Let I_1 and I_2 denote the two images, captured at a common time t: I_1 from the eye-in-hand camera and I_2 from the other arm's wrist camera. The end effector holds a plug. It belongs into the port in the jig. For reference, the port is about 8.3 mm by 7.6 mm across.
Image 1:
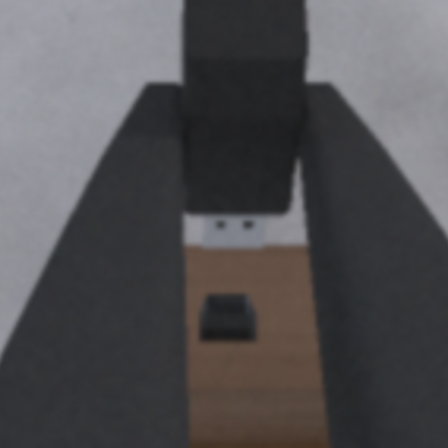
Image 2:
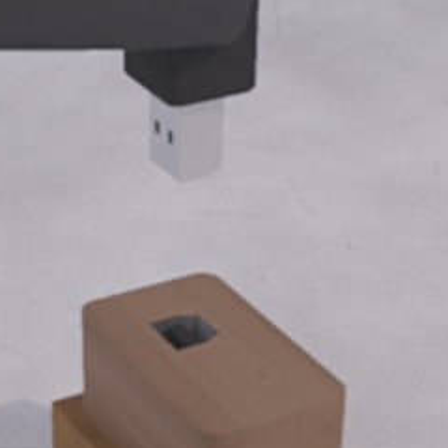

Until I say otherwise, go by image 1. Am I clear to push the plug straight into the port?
Yes. It's lined up and straight, so guide it straight in.
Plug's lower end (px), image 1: (232, 224)
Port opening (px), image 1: (227, 317)
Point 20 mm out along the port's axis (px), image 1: (231, 244)
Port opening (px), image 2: (185, 330)
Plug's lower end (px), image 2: (187, 166)
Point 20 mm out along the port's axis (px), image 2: (187, 202)
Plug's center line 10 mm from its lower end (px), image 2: (188, 96)
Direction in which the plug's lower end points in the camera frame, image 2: [-0.03, 0.84, 0.55]
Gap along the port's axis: 25.2 mm
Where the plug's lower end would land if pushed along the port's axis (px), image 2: (185, 330)
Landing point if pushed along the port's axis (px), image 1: (226, 317)
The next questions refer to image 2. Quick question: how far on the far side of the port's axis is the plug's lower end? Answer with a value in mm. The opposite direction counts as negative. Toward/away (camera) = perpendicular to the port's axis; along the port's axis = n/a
0.1
